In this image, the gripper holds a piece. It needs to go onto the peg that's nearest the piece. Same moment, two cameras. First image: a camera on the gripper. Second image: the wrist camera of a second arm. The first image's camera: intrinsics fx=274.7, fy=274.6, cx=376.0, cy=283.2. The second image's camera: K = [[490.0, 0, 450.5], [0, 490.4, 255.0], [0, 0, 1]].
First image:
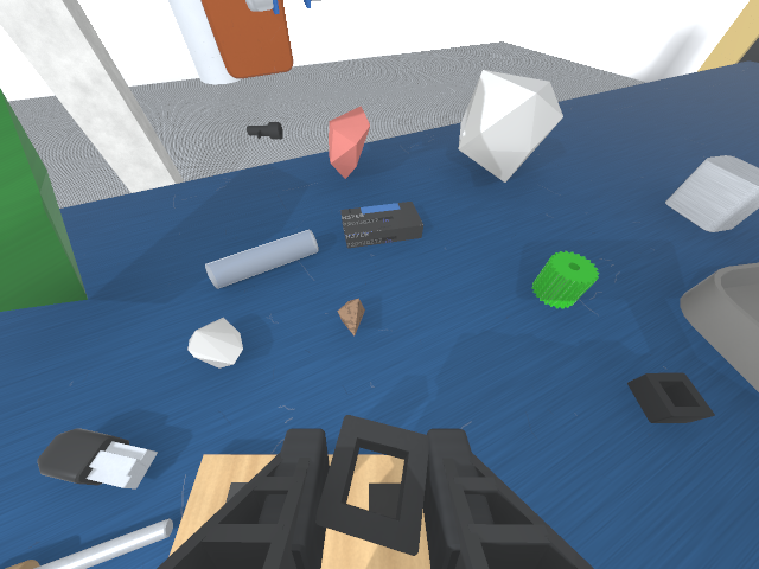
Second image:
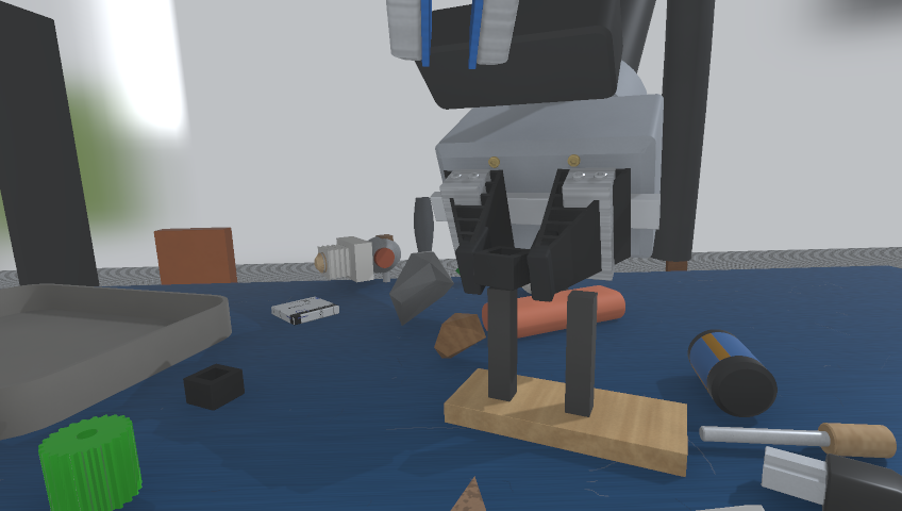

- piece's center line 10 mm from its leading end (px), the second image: [505, 255]
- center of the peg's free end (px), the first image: [390, 509]

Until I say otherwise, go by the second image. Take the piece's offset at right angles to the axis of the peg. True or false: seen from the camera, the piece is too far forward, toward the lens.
True

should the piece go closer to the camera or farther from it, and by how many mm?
farther from the camera, 5.3 mm
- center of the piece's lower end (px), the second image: [505, 282]

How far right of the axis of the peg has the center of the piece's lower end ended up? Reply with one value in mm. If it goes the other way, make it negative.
1.2

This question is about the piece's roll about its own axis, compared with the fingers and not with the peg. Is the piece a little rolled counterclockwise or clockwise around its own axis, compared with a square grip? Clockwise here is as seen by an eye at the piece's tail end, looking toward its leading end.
clockwise
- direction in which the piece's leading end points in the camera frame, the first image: [0.00, 0.63, 0.78]
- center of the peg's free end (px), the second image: [502, 286]

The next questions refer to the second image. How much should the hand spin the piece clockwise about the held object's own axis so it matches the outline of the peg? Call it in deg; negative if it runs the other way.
-13
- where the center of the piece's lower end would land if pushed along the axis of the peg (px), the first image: [376, 481]
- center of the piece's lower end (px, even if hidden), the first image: [376, 480]
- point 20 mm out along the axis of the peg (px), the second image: [502, 235]
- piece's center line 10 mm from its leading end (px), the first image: [376, 476]
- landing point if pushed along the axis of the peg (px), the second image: [505, 290]
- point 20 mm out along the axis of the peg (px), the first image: [395, 510]

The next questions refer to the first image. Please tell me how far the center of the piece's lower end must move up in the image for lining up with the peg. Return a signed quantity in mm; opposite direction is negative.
-4.7

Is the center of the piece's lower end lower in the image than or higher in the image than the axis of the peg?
higher
